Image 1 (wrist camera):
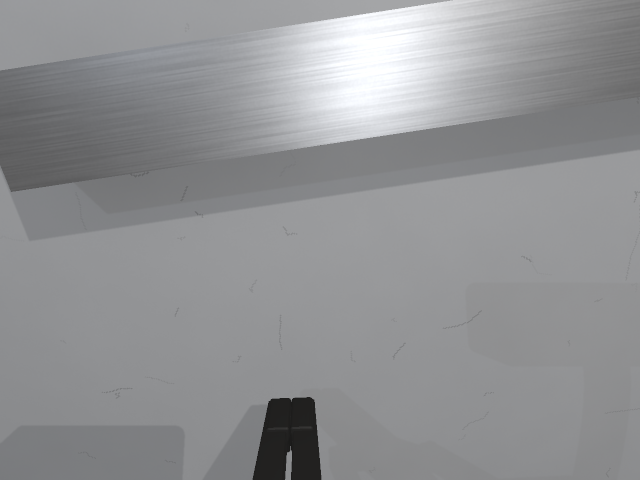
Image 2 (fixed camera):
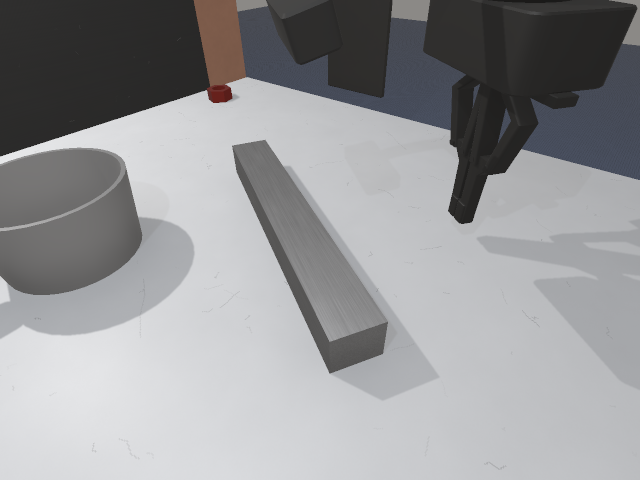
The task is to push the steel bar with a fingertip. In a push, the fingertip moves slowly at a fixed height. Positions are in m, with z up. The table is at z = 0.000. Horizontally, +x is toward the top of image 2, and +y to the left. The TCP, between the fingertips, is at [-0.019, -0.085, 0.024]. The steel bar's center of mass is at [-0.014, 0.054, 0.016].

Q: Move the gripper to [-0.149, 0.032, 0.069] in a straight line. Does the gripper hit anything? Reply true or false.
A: false
